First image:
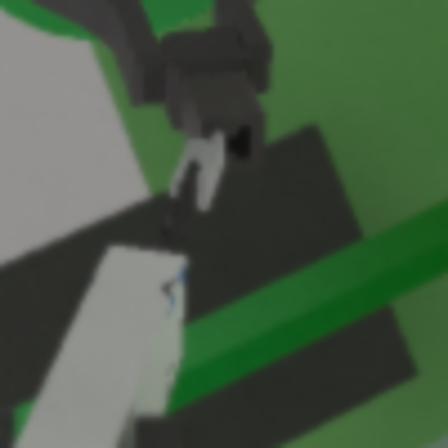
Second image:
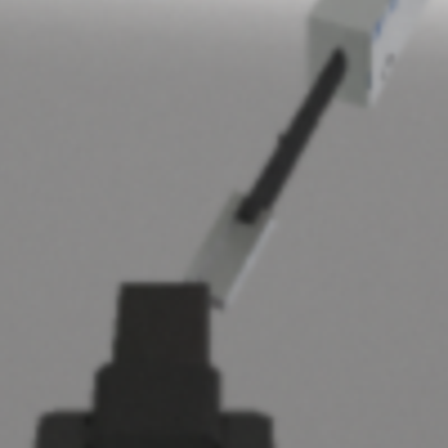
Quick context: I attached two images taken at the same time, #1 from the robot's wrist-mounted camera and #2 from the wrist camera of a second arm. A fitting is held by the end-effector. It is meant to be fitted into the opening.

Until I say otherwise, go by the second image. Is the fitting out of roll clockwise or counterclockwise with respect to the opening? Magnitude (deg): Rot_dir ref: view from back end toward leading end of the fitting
Hard to tell from this view: probably between 17° clockwise and 13° counterclockwise. A closer look or another angle would help.
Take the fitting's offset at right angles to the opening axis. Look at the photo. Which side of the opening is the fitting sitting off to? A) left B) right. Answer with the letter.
B
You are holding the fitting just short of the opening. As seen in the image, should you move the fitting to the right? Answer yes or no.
No
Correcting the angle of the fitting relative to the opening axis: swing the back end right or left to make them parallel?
Left
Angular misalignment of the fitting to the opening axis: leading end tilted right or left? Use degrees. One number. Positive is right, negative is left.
-24
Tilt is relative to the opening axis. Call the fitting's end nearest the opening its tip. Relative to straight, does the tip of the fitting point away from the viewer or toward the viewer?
away
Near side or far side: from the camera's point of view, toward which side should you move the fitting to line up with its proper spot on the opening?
Far side
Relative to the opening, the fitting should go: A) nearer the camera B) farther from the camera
B
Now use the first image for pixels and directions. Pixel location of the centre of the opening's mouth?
[232, 144]
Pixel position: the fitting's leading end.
[206, 146]
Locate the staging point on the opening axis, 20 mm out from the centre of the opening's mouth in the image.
[270, 231]
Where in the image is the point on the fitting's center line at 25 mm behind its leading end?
[173, 231]
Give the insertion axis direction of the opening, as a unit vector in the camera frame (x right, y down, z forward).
[-0.20, -0.46, 0.86]
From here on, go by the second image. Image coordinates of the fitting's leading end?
[204, 299]
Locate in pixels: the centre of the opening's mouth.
[164, 316]
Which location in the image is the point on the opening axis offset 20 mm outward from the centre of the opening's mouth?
[172, 201]
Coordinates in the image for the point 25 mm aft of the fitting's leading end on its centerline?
[290, 149]
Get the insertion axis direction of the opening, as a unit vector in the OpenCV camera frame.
[-0.01, 0.44, -0.90]
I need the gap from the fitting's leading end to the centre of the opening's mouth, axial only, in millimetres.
1
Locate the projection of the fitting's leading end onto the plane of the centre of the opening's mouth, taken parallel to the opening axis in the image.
[204, 307]
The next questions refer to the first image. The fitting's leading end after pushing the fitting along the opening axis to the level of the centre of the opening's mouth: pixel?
[204, 141]
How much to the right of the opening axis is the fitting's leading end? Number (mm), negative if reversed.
-4
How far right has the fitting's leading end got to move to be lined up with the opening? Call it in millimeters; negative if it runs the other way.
+4
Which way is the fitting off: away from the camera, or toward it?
toward
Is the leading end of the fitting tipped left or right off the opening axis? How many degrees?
19° right
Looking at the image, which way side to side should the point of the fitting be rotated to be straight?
Left
